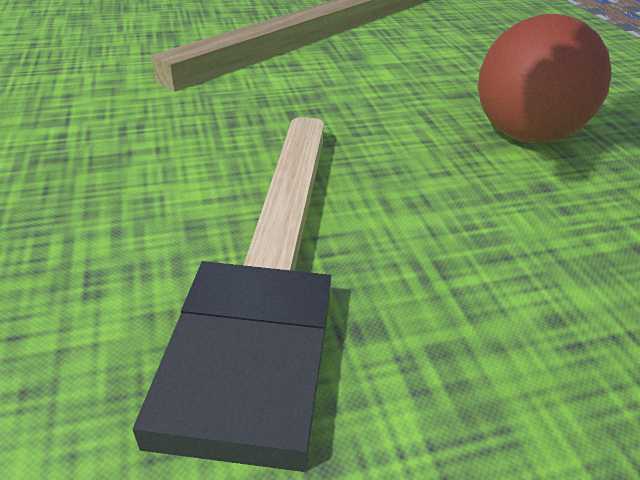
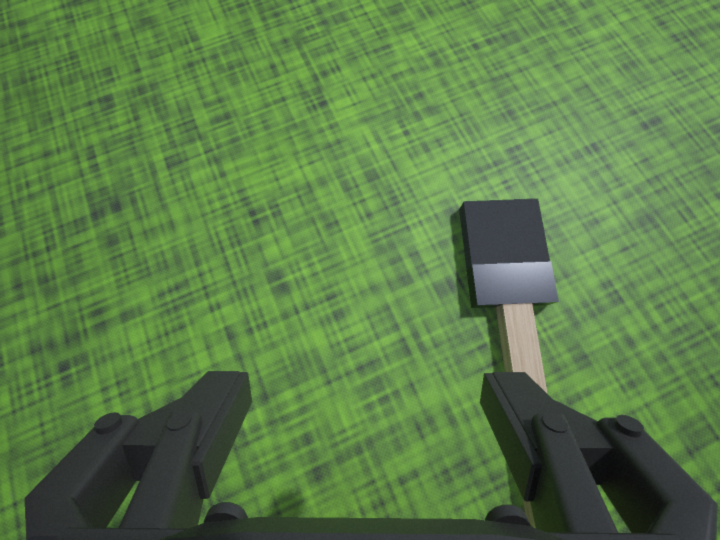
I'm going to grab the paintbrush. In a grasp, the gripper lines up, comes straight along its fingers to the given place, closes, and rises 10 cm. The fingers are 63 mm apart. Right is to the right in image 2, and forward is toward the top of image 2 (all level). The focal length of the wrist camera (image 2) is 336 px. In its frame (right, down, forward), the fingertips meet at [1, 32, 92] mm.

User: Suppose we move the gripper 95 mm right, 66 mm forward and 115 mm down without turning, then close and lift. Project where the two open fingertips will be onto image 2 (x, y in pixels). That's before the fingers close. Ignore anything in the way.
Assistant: [462, 265] and [560, 265]

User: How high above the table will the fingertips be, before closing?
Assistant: 9 mm

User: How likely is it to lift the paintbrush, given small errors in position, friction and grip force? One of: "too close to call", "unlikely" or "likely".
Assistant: likely

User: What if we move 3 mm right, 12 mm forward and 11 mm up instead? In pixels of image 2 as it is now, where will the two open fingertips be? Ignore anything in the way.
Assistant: [252, 338] and [502, 339]

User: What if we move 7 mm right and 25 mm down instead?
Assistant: [294, 382] and [476, 382]
